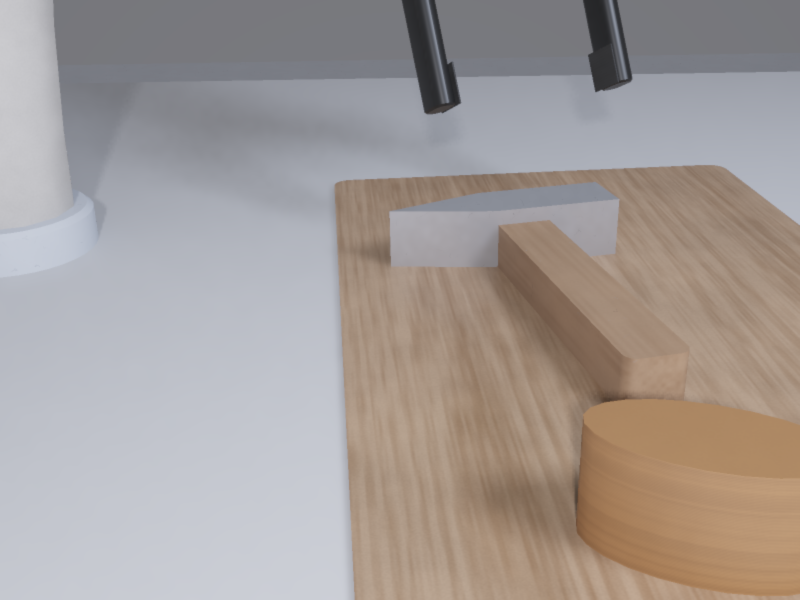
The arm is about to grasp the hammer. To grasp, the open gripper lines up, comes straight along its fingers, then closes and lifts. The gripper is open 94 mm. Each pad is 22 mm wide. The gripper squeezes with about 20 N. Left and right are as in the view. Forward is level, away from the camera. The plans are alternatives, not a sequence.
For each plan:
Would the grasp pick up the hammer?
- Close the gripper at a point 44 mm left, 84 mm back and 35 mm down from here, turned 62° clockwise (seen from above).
No.
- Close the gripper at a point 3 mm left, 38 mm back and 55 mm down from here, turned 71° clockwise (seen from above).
No.
